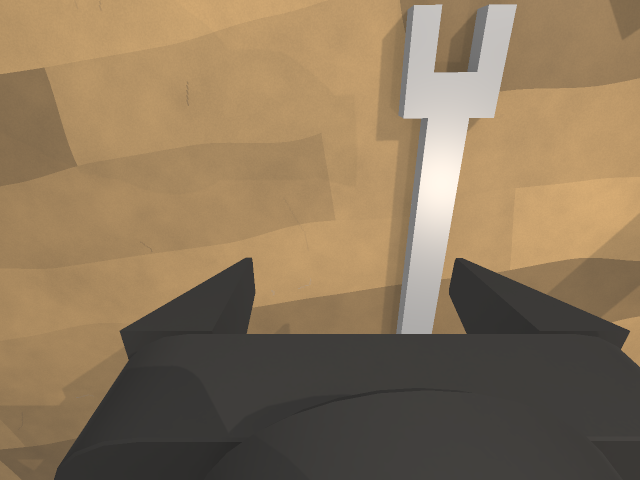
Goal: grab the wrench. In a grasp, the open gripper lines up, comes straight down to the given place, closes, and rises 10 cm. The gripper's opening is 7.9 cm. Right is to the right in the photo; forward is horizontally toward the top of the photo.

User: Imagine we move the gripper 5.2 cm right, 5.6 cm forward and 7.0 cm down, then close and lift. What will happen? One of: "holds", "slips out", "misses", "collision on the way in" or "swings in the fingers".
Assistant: swings in the fingers

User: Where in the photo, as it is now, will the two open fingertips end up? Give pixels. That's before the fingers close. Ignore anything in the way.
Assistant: [369, 108] and [523, 109]

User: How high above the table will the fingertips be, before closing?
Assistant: 0.7 cm

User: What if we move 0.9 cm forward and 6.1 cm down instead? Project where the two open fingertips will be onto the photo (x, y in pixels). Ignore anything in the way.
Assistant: [271, 202] and [415, 202]

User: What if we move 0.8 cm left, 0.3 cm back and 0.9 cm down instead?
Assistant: [240, 269] and [425, 270]
